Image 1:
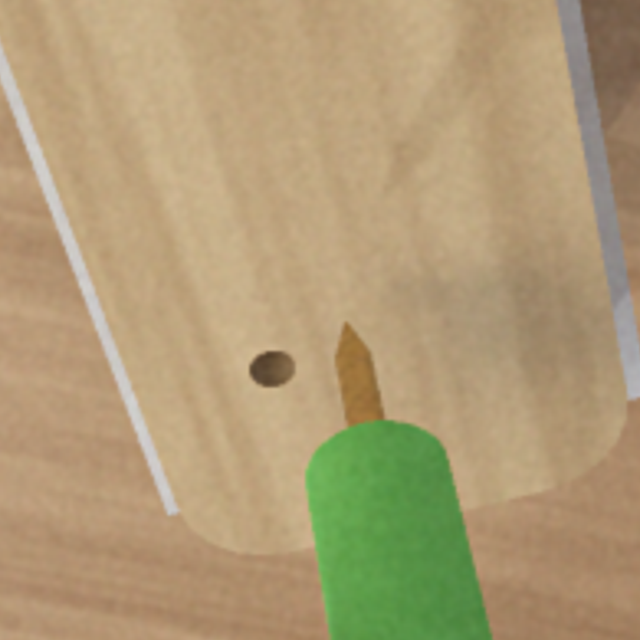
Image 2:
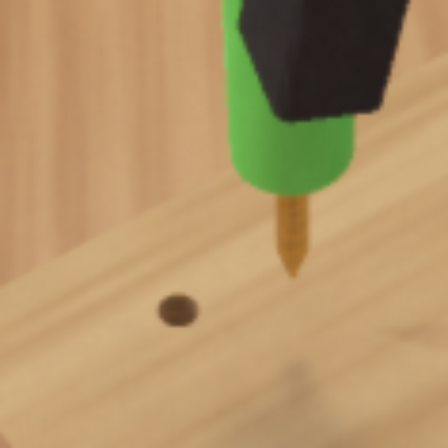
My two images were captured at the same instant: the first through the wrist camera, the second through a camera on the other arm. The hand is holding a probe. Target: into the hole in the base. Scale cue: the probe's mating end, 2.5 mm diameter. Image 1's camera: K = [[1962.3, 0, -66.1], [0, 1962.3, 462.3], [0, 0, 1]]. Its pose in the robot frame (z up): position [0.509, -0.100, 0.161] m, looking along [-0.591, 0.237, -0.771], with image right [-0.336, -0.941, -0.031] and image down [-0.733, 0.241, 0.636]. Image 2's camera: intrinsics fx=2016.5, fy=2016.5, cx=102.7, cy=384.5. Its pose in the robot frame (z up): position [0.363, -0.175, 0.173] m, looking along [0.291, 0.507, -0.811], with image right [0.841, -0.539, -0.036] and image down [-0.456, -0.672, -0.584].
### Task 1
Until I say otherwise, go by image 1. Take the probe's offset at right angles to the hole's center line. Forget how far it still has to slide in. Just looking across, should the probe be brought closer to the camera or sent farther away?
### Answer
farther away

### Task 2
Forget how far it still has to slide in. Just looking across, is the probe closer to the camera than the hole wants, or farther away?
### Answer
closer

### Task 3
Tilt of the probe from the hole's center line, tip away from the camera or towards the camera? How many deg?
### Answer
2.8° towards

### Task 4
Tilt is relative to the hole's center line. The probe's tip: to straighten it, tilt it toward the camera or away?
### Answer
Away, by 2.8°.

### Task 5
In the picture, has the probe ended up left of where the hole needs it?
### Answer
No

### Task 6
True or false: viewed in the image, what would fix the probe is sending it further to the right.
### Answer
False
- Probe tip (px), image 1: [346, 324]
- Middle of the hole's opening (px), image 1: [272, 369]
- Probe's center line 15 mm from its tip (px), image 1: [375, 470]
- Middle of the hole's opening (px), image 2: [178, 310]
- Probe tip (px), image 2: [292, 277]
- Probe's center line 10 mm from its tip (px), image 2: [291, 195]
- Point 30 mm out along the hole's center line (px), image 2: [175, 46]
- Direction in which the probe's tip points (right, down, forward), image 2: [0.08, 0.57, 0.82]
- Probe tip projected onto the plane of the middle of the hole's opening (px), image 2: [289, 323]
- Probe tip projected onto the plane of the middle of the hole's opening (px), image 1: [335, 275]
